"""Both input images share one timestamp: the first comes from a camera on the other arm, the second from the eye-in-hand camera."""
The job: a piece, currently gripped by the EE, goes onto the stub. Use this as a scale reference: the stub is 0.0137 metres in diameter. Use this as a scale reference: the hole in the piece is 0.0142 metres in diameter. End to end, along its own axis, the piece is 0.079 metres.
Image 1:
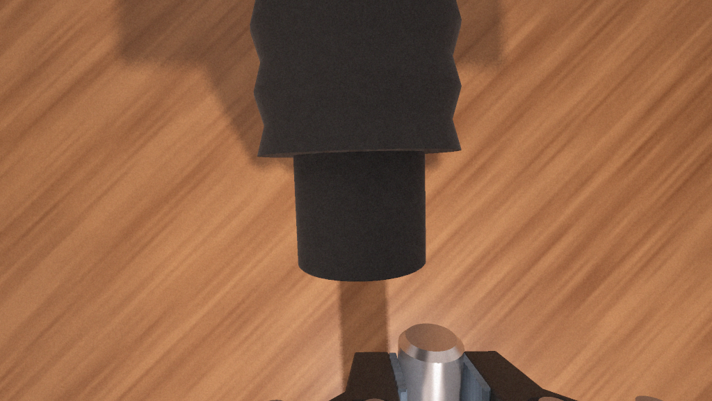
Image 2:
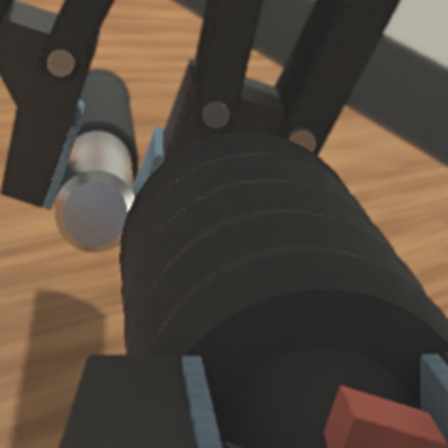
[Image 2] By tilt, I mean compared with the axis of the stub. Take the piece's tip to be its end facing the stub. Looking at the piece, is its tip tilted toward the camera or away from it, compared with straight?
toward

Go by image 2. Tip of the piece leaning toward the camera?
Yes

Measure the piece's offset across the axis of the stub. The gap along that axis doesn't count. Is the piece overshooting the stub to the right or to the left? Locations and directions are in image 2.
right

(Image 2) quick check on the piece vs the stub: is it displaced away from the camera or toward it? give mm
toward the camera, 3.9 mm

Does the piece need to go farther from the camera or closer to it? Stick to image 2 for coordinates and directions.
Farther from the camera, by 3.9 mm.
